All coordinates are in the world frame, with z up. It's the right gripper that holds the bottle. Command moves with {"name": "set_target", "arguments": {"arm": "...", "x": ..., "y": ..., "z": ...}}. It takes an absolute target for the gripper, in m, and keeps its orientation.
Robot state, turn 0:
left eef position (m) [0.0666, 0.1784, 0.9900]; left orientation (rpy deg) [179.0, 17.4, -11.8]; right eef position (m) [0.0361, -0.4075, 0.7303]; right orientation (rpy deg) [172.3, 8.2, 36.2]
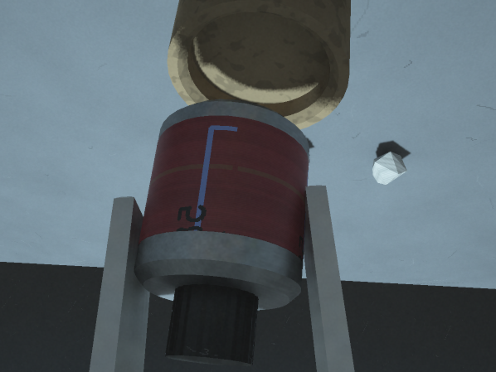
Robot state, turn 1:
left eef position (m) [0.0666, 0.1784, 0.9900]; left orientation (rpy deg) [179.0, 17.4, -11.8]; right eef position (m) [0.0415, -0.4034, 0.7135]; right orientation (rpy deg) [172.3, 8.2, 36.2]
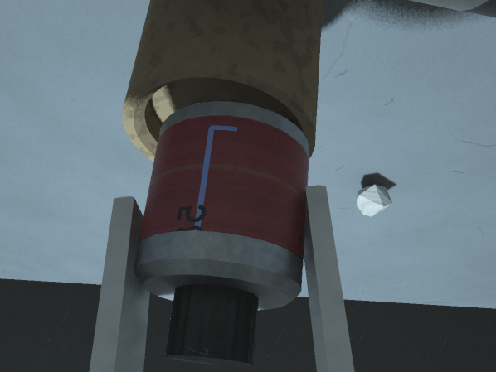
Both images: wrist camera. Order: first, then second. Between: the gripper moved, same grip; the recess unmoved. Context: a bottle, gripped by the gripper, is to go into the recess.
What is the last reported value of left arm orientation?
[179.0, 17.4, -11.8]
